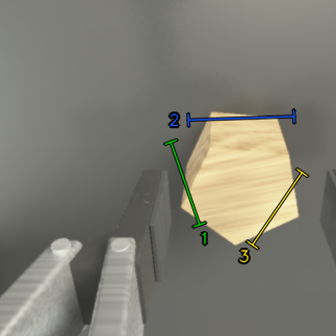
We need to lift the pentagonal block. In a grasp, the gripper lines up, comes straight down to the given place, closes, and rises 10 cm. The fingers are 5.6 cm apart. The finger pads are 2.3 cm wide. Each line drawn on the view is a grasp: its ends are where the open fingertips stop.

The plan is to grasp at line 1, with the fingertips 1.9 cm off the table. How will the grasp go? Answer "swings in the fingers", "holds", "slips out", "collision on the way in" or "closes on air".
slips out
